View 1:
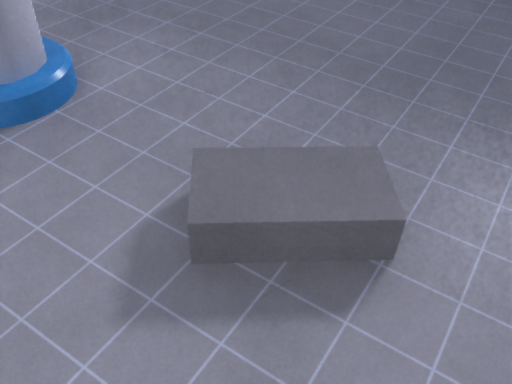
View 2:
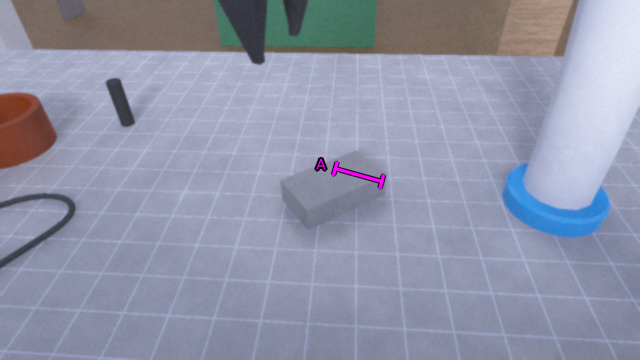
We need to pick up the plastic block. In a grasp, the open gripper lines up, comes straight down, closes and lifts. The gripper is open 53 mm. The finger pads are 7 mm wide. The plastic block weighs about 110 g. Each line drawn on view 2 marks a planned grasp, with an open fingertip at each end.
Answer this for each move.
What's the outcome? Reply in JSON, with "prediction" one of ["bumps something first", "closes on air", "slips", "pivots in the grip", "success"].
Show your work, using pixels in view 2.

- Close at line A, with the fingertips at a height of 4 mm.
Open fingertips: (335, 168) and (381, 181)
Way in: clear.
The fingers overlap it by 22 mm from their tips.
They meet a corner or a slope.
That's too steep for friction to hold.
Answer: {"prediction": "slips"}
